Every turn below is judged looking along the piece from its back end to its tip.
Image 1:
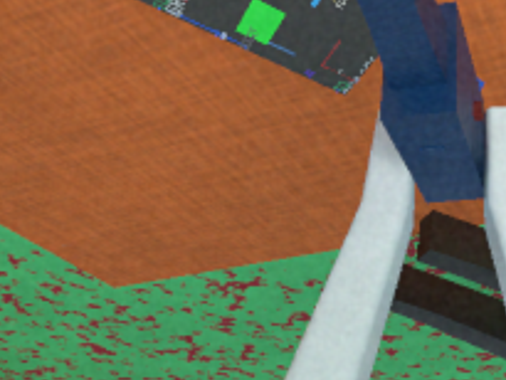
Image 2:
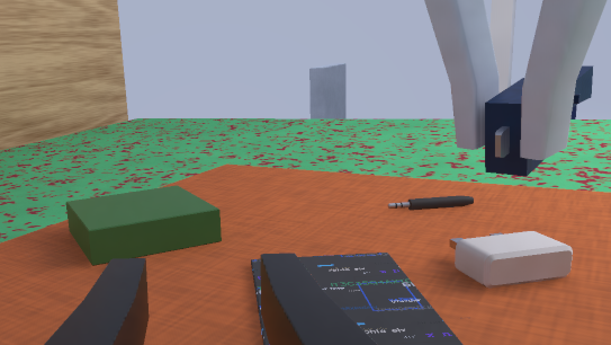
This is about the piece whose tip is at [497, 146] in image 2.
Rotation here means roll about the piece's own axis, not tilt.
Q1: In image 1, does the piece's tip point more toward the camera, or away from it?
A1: Away
